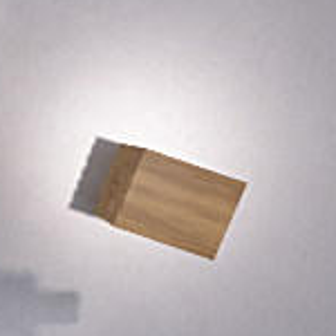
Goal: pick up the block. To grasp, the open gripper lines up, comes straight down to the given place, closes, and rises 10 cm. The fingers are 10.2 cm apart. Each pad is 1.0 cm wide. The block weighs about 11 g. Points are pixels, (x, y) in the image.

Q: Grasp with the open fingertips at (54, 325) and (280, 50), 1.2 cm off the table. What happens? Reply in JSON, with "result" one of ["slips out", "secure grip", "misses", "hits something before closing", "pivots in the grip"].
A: {"result": "secure grip"}
